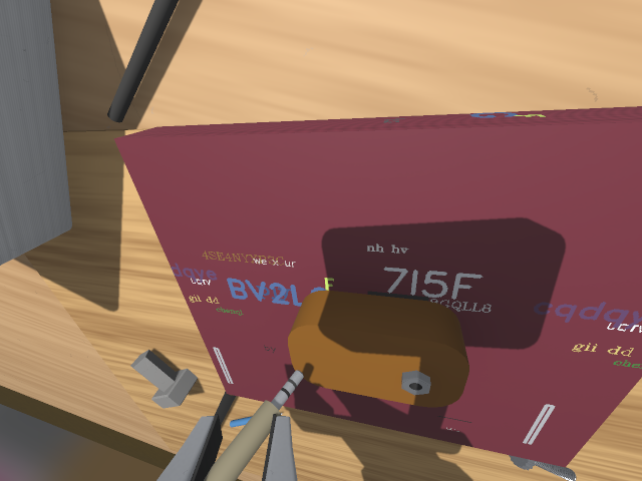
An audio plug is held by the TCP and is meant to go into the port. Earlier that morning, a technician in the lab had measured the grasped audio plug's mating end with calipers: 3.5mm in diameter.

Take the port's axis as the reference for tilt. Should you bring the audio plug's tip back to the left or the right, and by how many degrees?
The left, 19.8°

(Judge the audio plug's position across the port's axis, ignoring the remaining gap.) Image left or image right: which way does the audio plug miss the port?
Image left

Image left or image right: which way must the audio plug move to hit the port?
Image right

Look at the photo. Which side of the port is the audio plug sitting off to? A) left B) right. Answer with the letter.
A
